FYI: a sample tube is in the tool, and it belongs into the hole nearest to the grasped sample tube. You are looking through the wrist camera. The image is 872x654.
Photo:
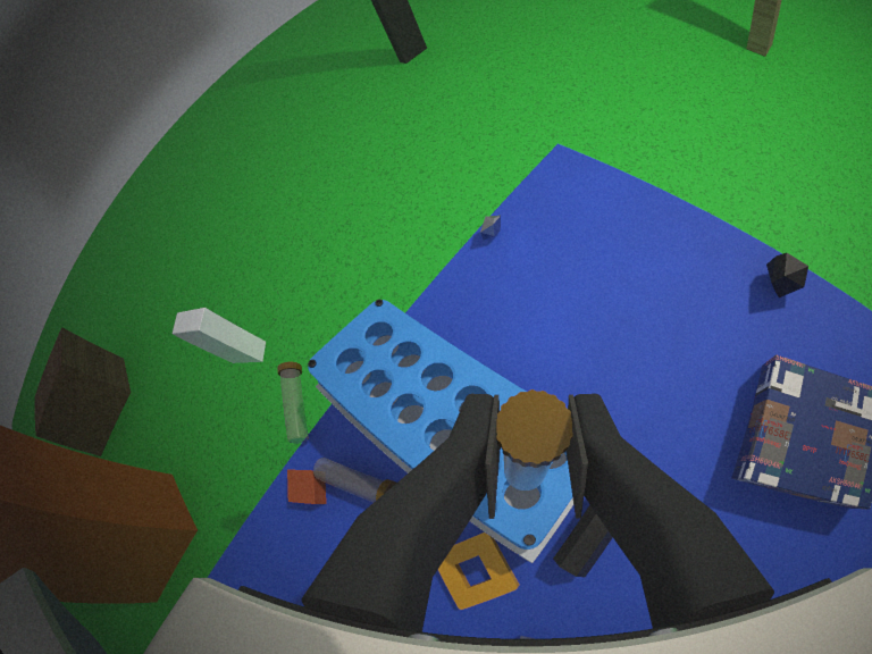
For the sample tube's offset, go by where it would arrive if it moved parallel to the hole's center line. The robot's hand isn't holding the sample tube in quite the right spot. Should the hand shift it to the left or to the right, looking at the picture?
It should shift it to the left.
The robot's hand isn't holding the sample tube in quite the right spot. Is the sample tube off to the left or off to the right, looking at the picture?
It's off to the right.
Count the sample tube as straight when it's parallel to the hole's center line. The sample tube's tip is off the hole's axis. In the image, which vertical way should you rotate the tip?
Down
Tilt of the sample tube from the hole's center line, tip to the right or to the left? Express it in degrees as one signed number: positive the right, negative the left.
-2
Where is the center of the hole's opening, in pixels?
(522, 490)
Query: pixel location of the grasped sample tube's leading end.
(525, 471)
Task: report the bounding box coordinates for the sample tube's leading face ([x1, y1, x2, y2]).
[506, 453, 543, 489]
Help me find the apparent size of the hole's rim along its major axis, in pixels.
39
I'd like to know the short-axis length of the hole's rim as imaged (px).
36
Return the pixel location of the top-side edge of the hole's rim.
(522, 472)
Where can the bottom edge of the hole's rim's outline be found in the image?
(521, 509)
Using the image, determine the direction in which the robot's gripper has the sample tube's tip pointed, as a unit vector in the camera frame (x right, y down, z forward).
[-0.04, 0.62, 0.78]
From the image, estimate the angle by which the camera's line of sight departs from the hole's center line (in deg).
13
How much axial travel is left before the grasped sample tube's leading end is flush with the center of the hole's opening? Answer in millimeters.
Unclear when looking along the axis: probably 26 to 49 mm. A look from the side would help.
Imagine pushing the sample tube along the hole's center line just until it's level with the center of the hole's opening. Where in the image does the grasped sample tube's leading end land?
(524, 491)
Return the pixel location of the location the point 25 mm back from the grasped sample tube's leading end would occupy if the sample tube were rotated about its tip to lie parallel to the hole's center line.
(525, 454)
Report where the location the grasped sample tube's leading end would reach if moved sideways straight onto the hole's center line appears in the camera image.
(521, 470)
